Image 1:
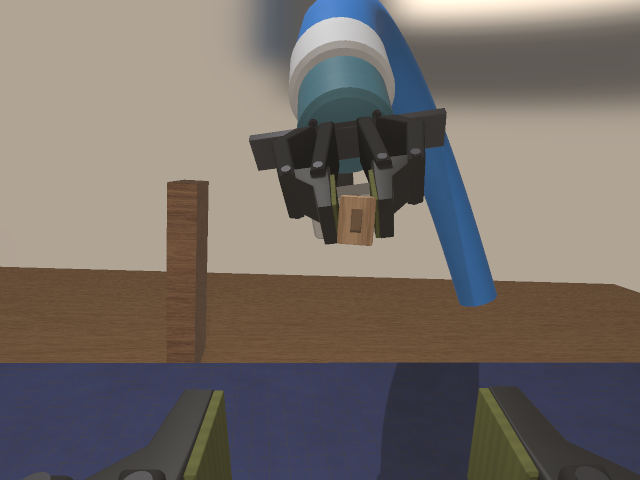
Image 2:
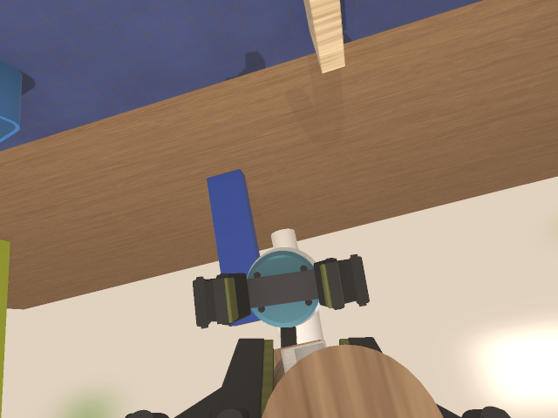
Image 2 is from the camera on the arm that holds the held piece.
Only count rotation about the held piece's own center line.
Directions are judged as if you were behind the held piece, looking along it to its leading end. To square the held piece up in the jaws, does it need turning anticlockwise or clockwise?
Clockwise

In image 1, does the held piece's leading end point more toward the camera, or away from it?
Toward

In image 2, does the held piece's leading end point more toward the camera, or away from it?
Away

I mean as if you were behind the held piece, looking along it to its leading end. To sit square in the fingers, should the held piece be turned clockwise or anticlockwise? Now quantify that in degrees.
11 deg clockwise
